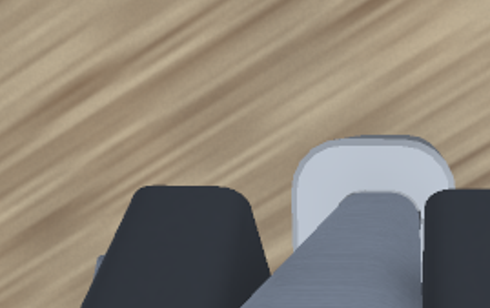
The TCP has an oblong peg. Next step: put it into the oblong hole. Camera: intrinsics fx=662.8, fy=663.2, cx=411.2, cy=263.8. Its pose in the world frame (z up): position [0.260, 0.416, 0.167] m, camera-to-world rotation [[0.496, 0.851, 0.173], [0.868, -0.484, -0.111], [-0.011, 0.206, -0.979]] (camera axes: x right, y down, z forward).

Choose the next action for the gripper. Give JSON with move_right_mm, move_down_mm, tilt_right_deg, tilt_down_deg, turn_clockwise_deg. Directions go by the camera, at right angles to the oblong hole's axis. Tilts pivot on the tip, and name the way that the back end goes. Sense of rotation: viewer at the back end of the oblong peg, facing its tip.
{"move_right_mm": 0.0, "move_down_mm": 0.2, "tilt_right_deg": 0, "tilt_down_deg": 0, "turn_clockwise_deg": 0}
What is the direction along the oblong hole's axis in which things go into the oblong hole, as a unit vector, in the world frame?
[0.00, 0.00, -1.00]
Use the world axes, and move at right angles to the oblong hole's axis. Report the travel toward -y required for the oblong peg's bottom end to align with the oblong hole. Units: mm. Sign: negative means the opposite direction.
0.1
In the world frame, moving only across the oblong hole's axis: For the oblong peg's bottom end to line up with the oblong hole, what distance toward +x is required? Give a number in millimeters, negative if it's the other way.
0.2
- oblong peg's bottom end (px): (377, 221)
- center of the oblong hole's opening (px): (378, 220)
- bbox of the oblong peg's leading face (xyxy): [335, 192, 419, 250]
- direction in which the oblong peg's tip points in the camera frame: [0.01, -0.21, 0.98]
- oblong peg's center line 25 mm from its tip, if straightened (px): (366, 247)
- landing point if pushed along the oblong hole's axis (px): (377, 219)
